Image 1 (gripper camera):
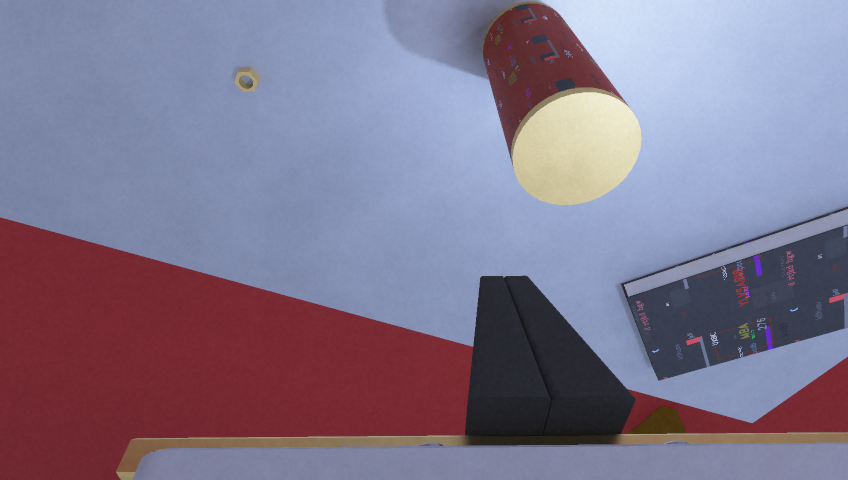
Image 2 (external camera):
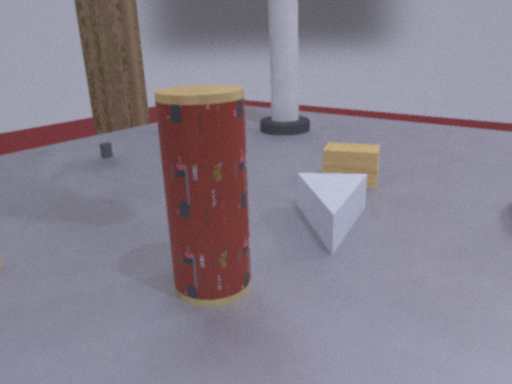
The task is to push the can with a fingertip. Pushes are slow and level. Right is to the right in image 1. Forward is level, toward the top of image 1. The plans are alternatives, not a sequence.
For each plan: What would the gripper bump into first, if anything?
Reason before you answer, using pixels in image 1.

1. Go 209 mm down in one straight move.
Path of the gripper's tip: (502, 286) to (454, 19)
Height above the table: 241 mm to 32 mm
After 149 mm, the body of the gripper hits the can at (620, 119).
Answer: The can

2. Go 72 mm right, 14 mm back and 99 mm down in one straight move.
Path of the gripper's tip: (502, 286) to (649, 137)
Height above the table: 241 mm to 141 mm
Nothing is in the way.
Answer: Nothing
